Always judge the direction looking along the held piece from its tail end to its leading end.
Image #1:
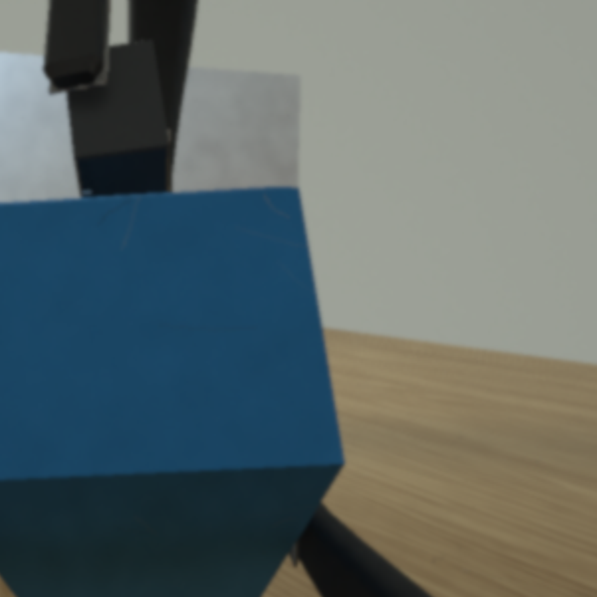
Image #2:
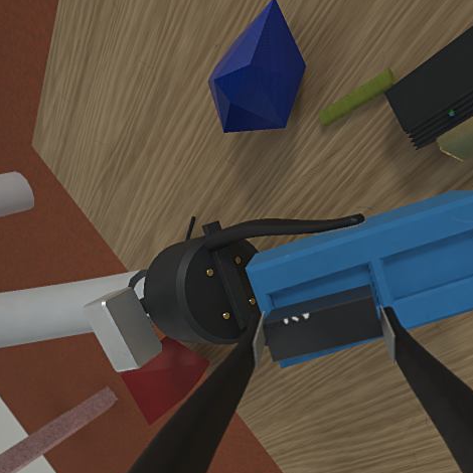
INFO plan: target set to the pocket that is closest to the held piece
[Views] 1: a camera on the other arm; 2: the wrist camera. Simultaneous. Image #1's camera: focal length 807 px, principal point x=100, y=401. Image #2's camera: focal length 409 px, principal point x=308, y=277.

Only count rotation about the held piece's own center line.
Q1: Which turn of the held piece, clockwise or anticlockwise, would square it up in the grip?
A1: Clockwise
